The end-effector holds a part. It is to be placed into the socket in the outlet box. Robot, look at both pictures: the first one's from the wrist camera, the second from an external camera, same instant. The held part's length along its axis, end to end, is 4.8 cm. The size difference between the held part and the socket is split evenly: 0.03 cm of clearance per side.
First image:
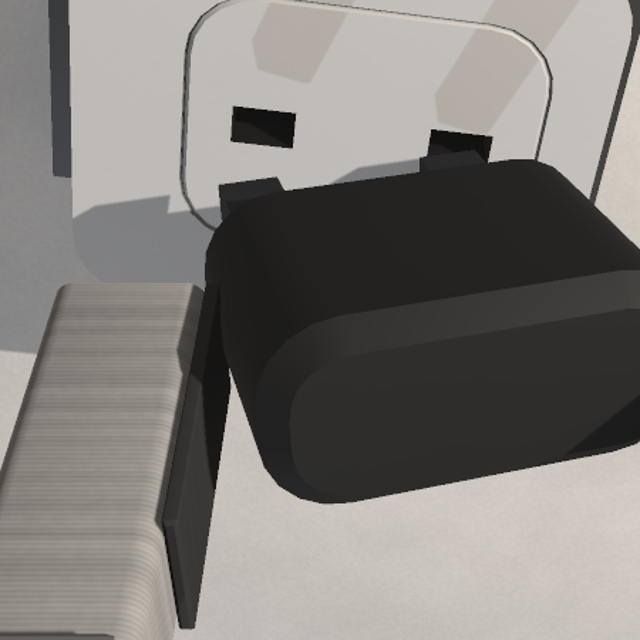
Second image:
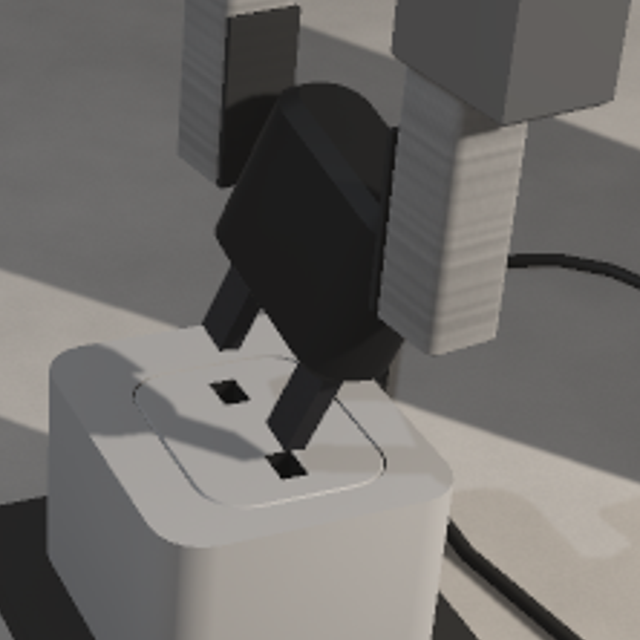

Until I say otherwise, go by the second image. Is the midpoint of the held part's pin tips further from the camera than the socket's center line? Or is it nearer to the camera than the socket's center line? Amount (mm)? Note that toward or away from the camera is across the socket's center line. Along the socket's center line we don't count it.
Further, 0.4 mm
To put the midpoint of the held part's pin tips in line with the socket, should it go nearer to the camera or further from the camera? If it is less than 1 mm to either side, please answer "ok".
ok
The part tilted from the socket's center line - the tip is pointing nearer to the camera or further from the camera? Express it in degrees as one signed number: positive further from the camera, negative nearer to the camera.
7
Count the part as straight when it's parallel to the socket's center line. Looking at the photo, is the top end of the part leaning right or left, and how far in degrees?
Right, 19°
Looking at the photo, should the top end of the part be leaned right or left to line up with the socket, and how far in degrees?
Left, 19°
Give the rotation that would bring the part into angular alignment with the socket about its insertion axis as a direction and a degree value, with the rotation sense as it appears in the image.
clockwise 8 deg
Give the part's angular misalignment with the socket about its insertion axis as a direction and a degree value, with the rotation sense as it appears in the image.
anticlockwise 8 deg
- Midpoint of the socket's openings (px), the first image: (361, 139)
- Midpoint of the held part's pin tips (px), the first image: (349, 182)
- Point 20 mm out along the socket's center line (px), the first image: (355, 246)
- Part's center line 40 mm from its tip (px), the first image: (463, 356)
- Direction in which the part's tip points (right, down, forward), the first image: [-0.28, -0.43, 0.86]
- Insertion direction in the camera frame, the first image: [0.00, -0.62, 0.78]
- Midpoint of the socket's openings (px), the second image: (257, 427)
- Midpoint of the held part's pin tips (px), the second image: (251, 387)
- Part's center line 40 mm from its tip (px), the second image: (354, 194)
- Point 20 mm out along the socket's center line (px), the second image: (265, 319)
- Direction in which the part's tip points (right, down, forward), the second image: [-0.38, 0.70, 0.61]
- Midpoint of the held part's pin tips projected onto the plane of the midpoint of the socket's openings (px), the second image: (248, 425)
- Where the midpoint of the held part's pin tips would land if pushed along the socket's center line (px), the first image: (351, 146)
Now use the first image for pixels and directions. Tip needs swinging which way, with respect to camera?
Toward the camera.
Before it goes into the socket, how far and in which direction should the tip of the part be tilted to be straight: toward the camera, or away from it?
13° toward the camera
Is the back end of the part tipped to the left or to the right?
right
